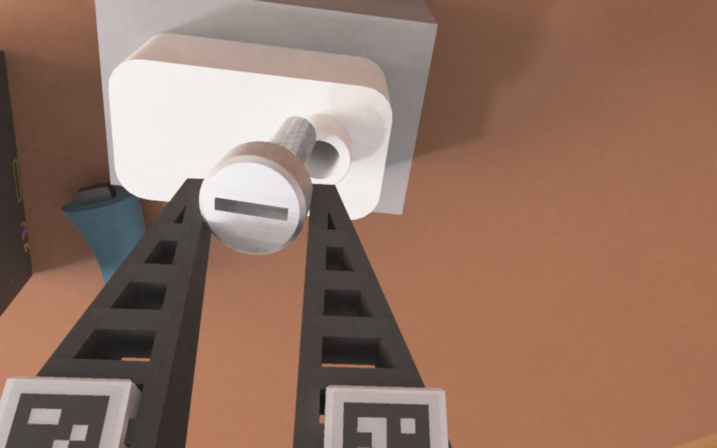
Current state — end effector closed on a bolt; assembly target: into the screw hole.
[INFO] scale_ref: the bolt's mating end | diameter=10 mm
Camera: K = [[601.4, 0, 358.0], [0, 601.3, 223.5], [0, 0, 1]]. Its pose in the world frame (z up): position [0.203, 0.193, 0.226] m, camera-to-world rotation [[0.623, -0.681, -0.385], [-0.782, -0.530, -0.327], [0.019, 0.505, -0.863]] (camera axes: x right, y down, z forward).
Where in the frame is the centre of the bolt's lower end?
[297, 135]

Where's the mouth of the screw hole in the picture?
[319, 160]

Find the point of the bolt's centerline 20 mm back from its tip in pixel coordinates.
[281, 160]

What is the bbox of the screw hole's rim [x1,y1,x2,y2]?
[298, 140, 340, 179]

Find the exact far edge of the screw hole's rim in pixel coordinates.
[316, 179]

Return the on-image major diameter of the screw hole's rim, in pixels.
42

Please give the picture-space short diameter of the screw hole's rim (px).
38

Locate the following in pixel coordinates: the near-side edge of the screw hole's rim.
[322, 140]

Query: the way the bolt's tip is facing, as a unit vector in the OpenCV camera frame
[0.08, -0.41, 0.91]

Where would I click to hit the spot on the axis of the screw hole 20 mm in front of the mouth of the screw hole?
[315, 196]

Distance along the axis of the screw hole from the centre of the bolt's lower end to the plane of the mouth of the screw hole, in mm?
3.0 mm

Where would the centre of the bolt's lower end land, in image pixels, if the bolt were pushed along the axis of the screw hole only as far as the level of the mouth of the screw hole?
[297, 130]

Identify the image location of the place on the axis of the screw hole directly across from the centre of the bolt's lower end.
[318, 165]

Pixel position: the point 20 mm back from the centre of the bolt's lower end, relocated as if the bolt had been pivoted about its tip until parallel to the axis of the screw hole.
[290, 169]

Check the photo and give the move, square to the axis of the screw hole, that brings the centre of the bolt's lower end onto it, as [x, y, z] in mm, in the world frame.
[-3.2, -9.0, 0.0]

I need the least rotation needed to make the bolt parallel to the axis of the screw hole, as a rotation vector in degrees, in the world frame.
[8, -1, 0]

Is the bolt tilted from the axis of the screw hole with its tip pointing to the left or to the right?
right

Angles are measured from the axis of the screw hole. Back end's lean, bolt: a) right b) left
b

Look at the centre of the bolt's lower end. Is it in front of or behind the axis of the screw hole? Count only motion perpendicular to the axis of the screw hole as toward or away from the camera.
in front

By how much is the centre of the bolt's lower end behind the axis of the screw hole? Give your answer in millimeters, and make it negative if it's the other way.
-7.2

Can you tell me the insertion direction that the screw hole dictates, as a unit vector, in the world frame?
[0.00, 0.00, -1.00]

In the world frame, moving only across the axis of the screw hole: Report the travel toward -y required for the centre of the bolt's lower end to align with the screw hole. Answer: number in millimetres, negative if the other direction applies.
9.0

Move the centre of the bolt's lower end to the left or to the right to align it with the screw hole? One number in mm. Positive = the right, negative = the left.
6.3

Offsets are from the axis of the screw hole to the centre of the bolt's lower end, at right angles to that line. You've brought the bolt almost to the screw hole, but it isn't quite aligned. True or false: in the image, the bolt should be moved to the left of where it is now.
False

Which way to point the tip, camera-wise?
Toward the camera.

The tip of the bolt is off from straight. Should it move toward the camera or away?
toward

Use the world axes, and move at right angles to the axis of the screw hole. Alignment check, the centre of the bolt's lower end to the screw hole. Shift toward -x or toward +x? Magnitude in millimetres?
3.2 mm -x
